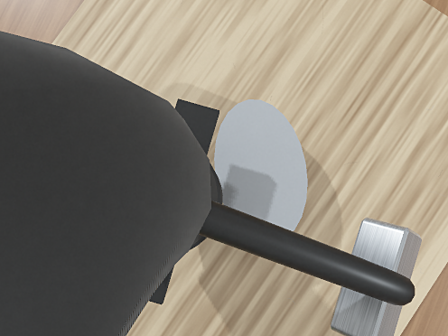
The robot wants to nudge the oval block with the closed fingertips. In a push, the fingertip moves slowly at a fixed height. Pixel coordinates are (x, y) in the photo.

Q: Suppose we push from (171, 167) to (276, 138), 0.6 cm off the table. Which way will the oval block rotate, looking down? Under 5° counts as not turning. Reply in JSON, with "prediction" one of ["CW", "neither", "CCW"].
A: {"prediction": "CW"}
